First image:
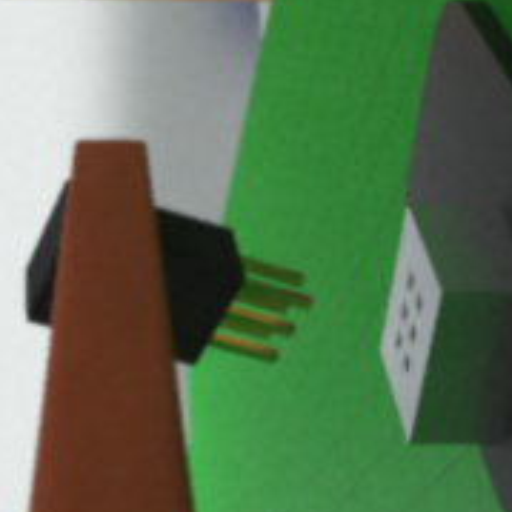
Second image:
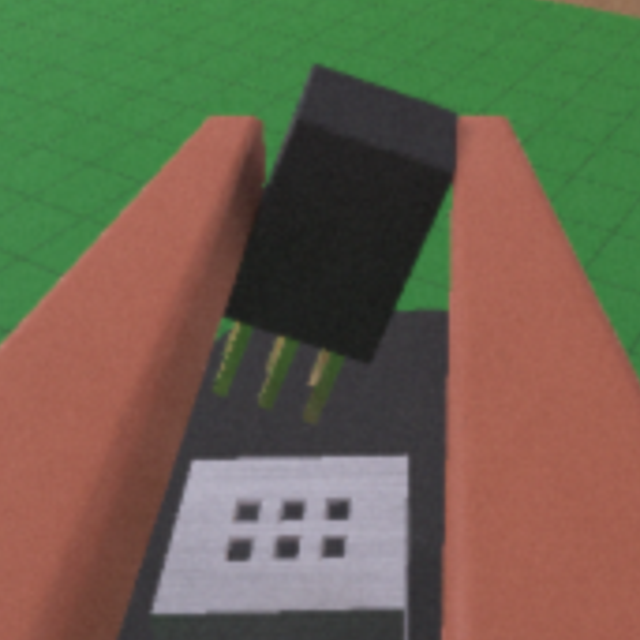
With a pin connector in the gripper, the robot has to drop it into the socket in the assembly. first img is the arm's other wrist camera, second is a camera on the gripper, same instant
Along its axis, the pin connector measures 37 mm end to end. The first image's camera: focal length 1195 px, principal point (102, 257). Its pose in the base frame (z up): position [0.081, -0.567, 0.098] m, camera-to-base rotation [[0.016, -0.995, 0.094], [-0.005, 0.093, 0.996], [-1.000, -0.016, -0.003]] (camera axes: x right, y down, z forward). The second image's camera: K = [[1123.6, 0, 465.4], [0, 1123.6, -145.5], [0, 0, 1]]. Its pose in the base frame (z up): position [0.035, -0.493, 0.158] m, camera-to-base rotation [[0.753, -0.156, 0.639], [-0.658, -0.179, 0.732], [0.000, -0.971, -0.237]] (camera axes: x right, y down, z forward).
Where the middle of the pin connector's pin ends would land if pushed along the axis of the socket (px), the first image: (400, 320)
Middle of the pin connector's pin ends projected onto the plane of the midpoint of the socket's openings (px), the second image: (275, 504)
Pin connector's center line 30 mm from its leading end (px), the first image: (90, 263)
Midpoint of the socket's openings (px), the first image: (408, 323)
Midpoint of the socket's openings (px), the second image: (290, 528)
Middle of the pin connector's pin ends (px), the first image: (288, 318)
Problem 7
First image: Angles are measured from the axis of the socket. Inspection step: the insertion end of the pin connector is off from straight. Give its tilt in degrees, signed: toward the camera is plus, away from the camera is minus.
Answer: -17.1°
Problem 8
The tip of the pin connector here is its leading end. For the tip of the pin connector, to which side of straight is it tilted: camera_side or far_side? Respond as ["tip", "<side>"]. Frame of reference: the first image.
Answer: ["tip", "far_side"]
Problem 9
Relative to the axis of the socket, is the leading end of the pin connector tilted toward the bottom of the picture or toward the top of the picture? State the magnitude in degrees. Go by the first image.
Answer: Down, 13.5°
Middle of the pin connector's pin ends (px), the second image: (269, 385)
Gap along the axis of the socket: 16 mm
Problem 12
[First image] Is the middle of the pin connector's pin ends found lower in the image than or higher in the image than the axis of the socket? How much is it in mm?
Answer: 0 mm
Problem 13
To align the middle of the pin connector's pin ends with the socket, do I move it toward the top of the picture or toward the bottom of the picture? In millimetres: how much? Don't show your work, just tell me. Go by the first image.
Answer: 0 mm
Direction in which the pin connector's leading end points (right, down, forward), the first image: [0.92, 0.26, 0.28]
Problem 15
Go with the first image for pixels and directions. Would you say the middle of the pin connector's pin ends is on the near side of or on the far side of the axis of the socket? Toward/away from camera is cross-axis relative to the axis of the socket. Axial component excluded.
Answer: Far side
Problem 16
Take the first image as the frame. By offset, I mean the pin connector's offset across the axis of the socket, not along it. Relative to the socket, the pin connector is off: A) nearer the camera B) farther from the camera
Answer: B
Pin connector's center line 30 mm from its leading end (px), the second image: (360, 166)
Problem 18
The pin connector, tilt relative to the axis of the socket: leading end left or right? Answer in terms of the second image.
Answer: Left
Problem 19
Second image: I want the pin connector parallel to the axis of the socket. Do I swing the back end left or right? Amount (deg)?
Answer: Left, 19.8°
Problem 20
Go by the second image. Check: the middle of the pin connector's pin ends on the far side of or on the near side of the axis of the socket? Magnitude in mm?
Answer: Far side, 4 mm
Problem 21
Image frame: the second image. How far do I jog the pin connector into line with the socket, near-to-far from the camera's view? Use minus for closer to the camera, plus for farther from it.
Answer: -4 mm
